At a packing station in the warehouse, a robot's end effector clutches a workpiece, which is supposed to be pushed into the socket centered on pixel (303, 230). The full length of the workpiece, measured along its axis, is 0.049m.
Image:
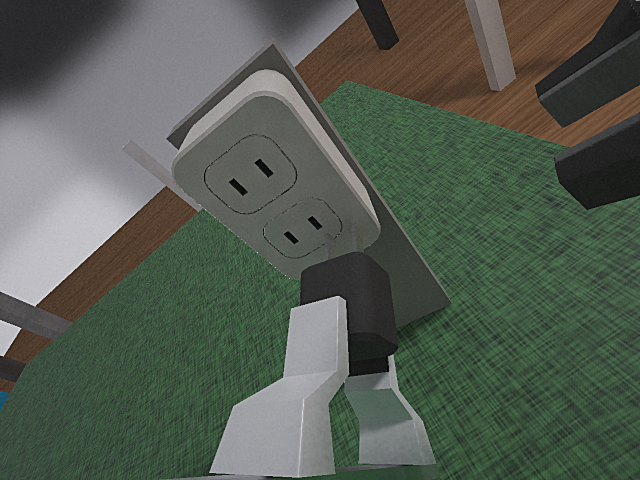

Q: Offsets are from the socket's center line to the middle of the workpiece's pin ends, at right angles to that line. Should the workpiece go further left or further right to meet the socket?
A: left
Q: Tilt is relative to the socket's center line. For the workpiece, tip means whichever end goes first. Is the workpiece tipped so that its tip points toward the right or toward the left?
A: Its tip points toward the right.
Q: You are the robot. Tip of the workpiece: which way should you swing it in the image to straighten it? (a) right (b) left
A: b
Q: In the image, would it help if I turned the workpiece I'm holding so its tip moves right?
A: No
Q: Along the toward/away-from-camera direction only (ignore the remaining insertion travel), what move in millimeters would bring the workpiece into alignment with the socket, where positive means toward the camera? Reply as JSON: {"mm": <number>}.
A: {"mm": -1.2}
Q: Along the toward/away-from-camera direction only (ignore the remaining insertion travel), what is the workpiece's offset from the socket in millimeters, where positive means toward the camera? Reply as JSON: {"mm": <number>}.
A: {"mm": 1.2}
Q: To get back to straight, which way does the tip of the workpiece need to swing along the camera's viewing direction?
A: Away from the camera
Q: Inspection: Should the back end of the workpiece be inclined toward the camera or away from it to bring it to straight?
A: The back end should be inclined 15° toward the camera.
